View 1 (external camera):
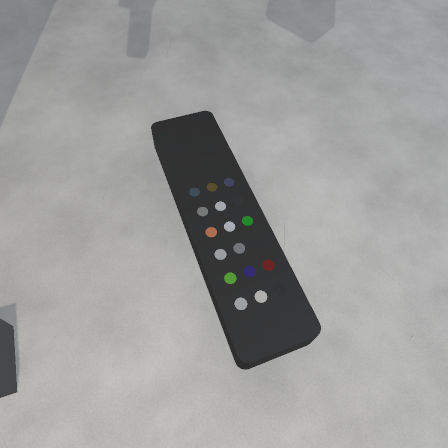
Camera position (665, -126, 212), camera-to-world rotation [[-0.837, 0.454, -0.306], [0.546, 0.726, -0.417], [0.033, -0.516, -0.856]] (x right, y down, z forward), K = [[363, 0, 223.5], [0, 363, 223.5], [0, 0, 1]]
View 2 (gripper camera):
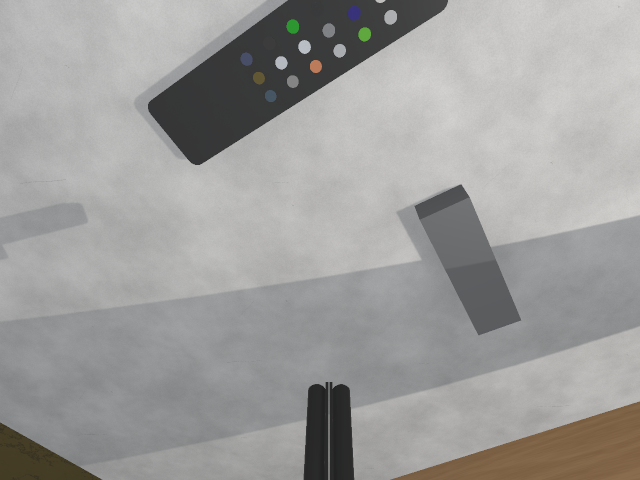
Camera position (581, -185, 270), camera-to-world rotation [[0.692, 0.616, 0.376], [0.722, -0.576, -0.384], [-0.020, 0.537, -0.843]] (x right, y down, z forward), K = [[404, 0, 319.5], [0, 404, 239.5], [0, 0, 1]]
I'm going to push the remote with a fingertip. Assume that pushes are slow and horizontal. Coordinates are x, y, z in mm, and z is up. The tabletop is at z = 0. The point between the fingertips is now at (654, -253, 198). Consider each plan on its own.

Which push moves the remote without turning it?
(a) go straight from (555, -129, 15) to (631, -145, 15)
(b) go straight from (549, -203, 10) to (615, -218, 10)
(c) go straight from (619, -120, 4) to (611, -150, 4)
(c)

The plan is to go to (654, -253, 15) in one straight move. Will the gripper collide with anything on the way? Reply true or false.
false

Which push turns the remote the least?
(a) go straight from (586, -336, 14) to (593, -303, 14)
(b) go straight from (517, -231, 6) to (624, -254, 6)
(a)

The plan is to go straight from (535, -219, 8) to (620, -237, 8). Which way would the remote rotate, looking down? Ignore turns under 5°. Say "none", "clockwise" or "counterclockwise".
counterclockwise

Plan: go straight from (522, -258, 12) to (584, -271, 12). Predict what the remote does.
It slides, and turns counterclockwise by about 20° (seen from above).

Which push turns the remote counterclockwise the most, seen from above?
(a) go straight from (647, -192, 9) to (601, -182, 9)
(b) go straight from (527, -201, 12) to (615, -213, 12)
(a)

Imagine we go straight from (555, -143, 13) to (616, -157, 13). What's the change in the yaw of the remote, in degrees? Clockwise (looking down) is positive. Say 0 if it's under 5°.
19

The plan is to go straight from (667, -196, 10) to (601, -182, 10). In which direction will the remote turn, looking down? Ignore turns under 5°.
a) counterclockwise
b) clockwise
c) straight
a

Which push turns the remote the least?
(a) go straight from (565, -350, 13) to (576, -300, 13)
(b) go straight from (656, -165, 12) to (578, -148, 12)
(a)

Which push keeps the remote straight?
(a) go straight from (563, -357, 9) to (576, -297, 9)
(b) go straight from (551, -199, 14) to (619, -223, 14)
(a)
